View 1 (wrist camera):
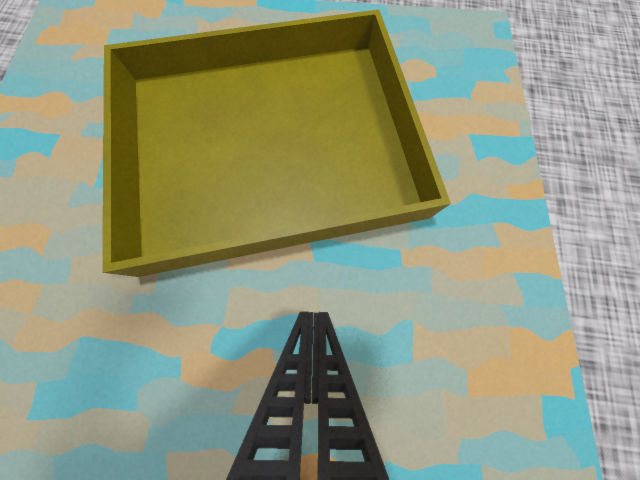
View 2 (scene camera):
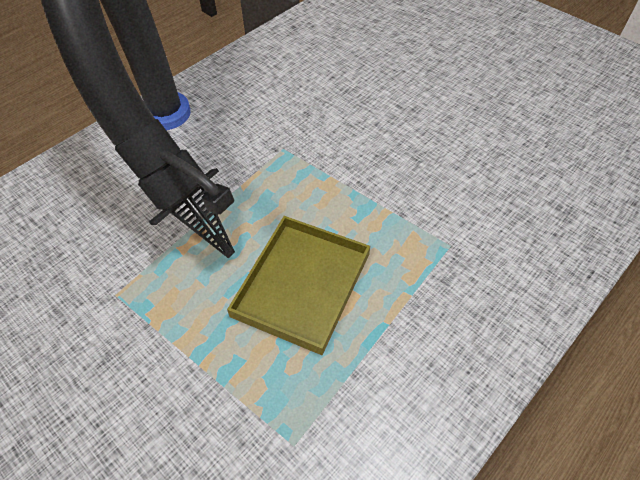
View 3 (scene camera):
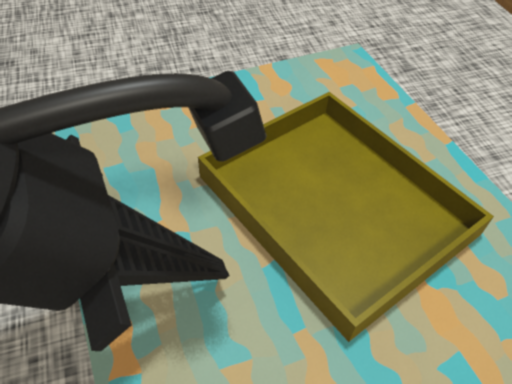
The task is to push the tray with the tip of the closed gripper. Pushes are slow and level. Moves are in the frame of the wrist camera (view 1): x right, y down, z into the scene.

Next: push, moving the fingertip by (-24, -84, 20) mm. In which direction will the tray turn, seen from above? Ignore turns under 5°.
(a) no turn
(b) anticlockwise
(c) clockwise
a

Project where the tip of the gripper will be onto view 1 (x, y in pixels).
(272, 156)

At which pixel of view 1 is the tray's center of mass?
(269, 138)

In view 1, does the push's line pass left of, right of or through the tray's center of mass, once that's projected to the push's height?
Through it
